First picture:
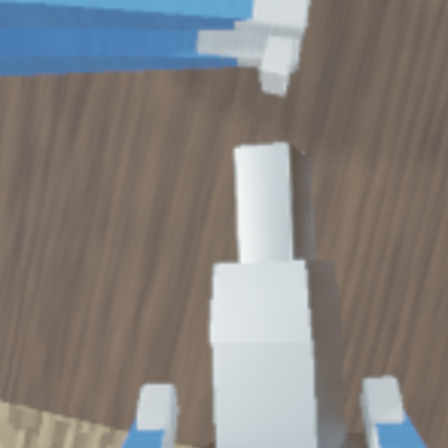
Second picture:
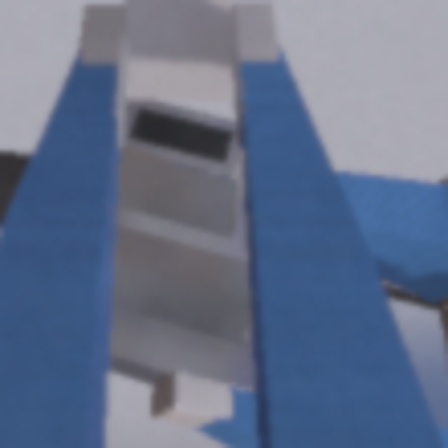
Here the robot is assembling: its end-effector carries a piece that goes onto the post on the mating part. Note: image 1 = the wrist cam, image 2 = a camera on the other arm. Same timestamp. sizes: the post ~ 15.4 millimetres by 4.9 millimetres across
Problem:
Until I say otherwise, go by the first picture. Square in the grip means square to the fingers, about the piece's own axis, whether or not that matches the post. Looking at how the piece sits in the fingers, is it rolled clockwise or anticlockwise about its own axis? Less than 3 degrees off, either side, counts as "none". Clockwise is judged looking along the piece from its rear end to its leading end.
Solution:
anticlockwise
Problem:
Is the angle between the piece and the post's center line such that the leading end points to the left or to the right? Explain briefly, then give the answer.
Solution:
Leading end at (275, 152)
50 mm back along its center line: (284, 403)
If it were straight, that would be at (217, 396)
The difference has a component of 66.7 px to the right
At about 5.04 px/mm, that's 66.7 / 5.04 = 13.2 mm
Its rear end leans asin(13.2 / 50) = 15° that way, so its leading end points to the left
=> left
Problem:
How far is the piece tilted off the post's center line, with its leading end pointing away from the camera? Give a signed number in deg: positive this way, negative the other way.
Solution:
0
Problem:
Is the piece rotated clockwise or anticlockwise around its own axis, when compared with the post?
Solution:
anticlockwise
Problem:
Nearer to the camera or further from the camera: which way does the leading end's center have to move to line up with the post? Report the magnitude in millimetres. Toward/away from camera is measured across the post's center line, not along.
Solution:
0.1 mm nearer
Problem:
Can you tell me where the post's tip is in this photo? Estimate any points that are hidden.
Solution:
(273, 83)
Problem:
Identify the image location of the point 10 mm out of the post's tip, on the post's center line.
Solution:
(261, 132)
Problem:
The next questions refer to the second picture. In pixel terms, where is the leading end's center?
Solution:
(181, 134)
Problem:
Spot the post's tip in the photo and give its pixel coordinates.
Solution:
(180, 89)
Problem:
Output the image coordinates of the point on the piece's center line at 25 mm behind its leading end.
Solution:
(183, 203)
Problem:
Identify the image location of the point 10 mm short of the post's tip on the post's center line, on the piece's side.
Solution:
(181, 136)
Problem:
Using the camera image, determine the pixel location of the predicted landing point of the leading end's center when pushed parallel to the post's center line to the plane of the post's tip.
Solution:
(179, 74)
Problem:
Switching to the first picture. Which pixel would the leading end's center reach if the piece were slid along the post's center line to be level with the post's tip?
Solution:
(290, 87)
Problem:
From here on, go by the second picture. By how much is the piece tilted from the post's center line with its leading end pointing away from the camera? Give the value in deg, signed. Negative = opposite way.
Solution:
-15
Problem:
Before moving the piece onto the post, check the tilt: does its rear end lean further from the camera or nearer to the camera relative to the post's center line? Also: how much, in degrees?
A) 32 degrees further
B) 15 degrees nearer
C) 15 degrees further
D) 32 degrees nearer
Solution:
C
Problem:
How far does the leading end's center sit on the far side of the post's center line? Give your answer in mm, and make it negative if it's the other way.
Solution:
3.5
